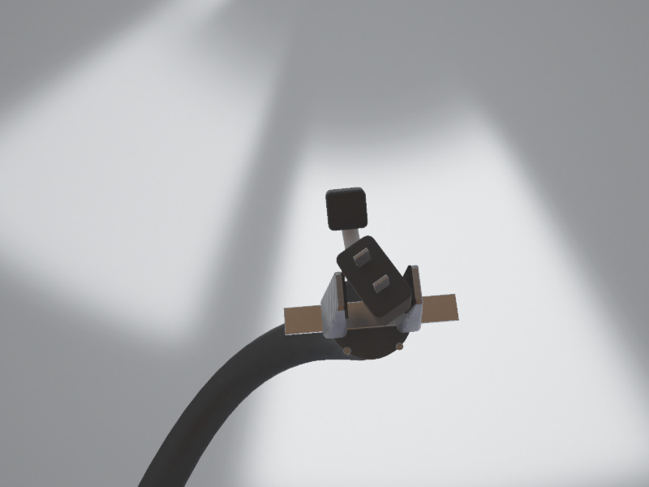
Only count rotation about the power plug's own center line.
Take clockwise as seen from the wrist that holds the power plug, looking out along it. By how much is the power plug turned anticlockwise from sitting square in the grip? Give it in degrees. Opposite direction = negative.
-30
